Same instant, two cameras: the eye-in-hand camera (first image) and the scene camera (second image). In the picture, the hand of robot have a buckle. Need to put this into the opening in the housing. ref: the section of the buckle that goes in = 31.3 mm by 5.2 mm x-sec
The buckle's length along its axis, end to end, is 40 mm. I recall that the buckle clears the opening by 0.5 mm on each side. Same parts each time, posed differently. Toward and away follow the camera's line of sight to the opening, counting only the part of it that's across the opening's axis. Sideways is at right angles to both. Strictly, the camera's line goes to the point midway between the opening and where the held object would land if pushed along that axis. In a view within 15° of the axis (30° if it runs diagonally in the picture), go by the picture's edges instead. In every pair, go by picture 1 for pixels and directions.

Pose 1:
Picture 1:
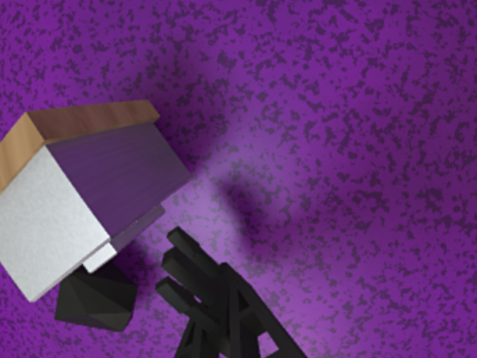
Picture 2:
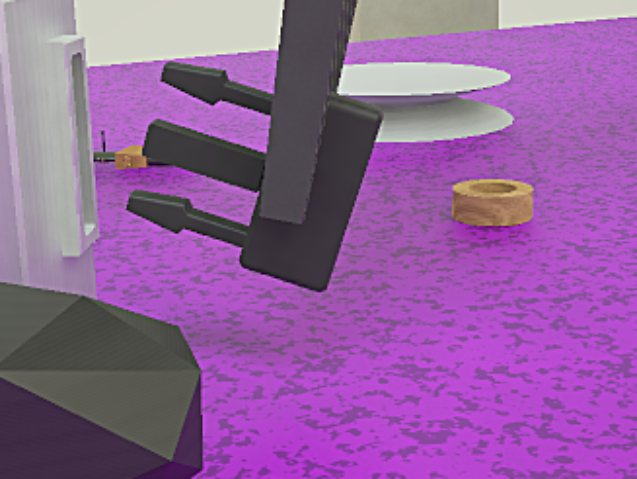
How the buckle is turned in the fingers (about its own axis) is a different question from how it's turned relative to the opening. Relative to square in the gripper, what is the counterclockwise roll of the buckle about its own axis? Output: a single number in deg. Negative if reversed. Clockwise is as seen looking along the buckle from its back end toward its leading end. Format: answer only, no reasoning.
8
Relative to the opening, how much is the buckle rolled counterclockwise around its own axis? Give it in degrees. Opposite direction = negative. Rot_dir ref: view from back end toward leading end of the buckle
0
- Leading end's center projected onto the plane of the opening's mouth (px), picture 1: (146, 228)
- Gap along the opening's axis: 10 mm

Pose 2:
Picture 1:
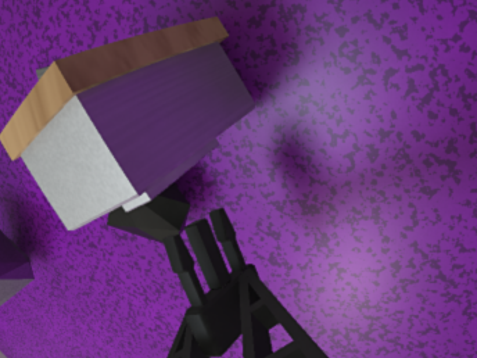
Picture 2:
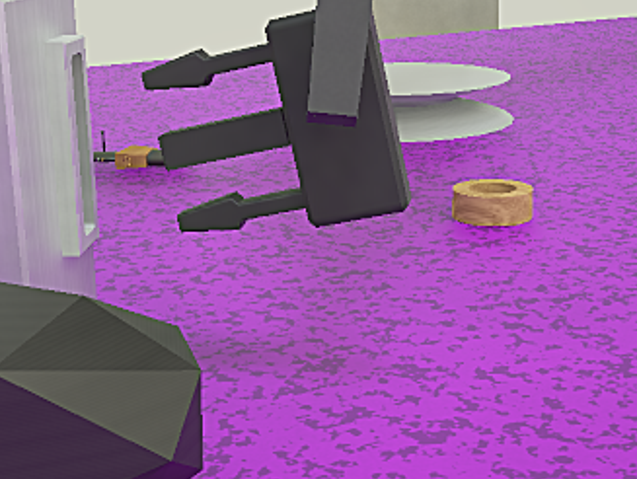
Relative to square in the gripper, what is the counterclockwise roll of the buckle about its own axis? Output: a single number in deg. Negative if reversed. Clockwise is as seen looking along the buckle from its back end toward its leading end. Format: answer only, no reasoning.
25
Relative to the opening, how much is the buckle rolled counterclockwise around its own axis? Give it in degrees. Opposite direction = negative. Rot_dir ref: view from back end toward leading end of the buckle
-3
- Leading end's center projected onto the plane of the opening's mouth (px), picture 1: (167, 180)
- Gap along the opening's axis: 16 mm

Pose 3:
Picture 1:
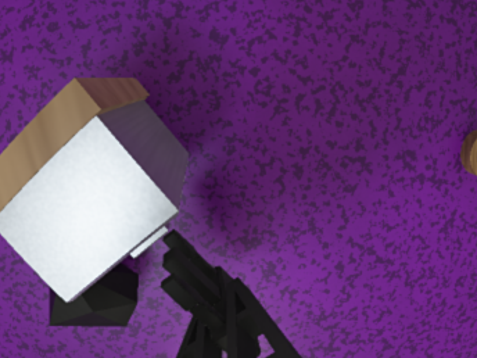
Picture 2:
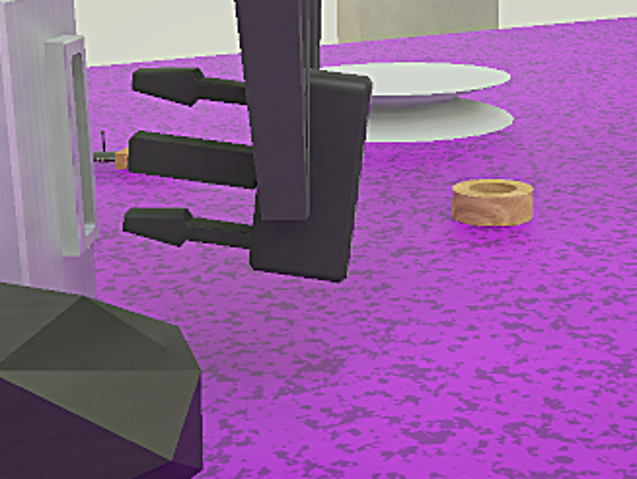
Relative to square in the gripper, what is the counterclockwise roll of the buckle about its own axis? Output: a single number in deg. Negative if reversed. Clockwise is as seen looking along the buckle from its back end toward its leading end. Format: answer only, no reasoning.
-1
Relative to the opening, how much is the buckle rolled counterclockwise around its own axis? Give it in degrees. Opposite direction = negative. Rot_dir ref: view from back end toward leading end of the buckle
2
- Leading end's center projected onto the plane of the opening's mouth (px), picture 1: (145, 231)
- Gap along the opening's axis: 10 mm
